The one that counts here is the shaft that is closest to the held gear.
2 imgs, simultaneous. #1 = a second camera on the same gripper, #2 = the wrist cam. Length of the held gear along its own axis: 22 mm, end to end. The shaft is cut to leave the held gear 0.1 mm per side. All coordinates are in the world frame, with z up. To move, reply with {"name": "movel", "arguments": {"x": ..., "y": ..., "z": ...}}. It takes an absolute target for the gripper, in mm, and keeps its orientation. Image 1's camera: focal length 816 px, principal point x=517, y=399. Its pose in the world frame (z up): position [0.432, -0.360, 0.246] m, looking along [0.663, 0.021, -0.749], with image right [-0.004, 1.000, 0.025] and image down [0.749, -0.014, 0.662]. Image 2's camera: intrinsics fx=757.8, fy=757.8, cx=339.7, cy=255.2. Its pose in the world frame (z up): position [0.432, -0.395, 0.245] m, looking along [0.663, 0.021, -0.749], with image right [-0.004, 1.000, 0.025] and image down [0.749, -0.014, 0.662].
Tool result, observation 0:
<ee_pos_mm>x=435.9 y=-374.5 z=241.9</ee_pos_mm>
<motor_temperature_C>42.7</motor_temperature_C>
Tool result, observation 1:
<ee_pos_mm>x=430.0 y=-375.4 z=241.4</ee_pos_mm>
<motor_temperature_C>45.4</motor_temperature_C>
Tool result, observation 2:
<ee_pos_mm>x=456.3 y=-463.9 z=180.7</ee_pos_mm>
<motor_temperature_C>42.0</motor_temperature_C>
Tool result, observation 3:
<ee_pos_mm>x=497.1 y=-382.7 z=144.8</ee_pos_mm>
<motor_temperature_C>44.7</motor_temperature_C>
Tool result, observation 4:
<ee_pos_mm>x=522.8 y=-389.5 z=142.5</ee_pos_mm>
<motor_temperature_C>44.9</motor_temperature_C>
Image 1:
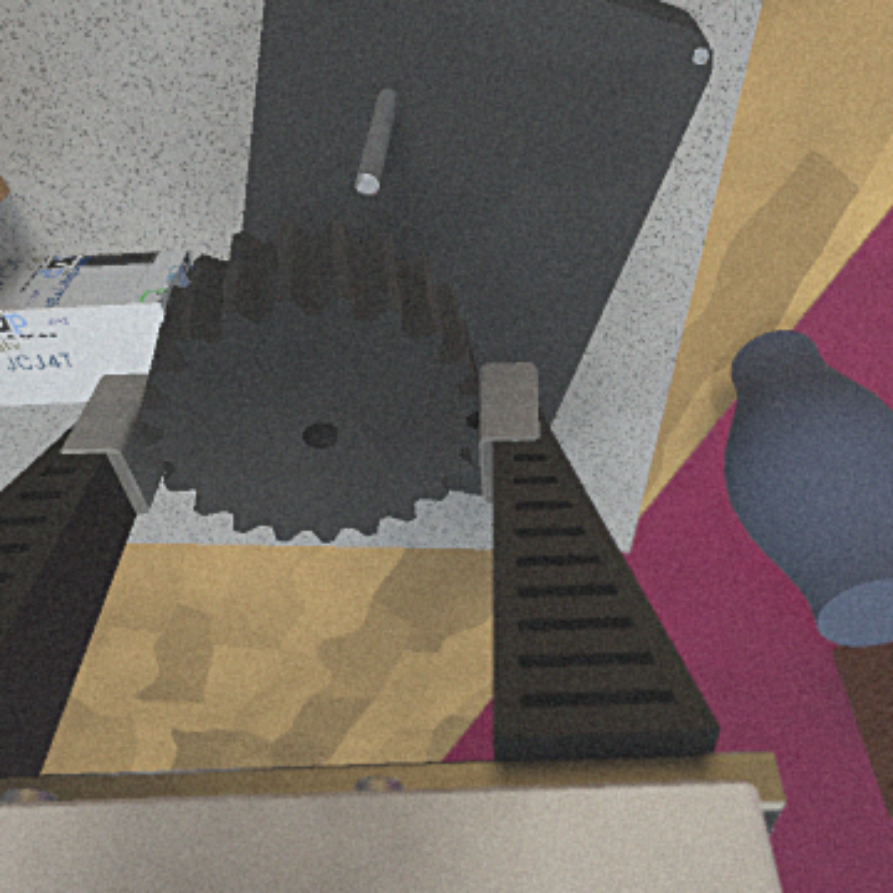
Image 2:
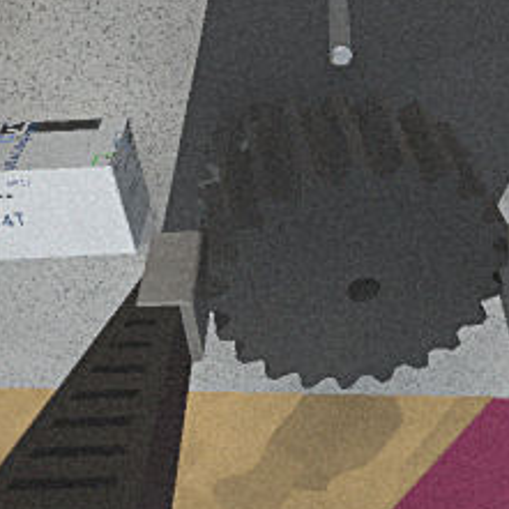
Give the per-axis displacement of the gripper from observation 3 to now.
x=25.7 y=-6.8 z=-2.3
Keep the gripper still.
{"name": "movel", "arguments": {"x": 522.8, "y": -389.5, "z": 142.5}}
